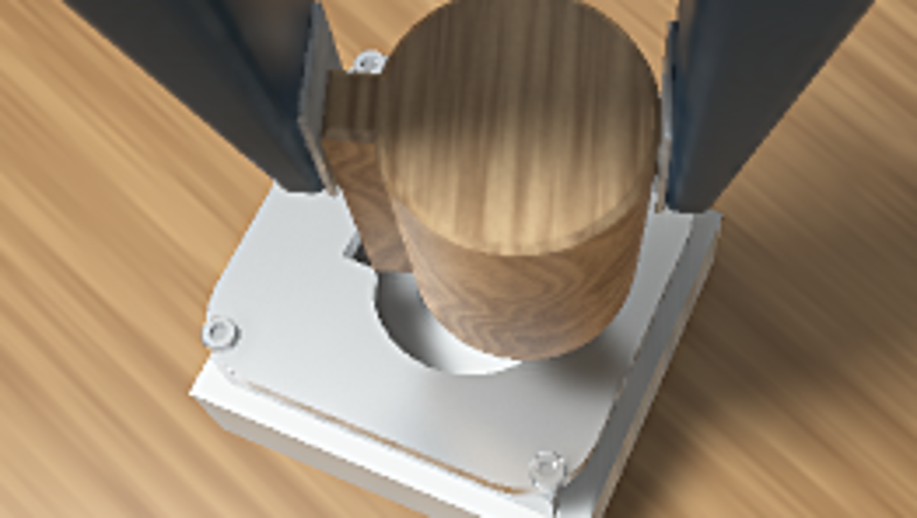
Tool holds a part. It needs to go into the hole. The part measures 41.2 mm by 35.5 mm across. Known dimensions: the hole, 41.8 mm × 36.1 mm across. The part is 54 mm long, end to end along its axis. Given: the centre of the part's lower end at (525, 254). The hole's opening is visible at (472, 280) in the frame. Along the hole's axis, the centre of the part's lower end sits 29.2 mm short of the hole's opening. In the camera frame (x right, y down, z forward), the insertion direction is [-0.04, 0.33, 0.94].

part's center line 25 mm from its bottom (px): (522, 198)
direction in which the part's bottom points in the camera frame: [-0.07, 0.25, 0.97]
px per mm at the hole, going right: 5.5
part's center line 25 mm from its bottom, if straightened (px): (517, 183)
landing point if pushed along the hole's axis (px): (533, 319)

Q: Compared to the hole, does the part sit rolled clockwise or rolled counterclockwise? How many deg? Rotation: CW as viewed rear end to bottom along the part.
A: 20° counterclockwise

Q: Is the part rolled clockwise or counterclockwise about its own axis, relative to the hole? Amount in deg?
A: 20° counterclockwise

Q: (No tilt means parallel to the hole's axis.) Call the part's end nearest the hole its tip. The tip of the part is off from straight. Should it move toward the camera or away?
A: toward

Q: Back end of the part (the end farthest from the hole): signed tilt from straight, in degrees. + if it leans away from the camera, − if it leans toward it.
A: -5°

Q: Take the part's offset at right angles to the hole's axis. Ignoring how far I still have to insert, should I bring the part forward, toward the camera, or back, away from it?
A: I should bring it back.

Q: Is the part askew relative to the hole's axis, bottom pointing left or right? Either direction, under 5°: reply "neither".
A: neither
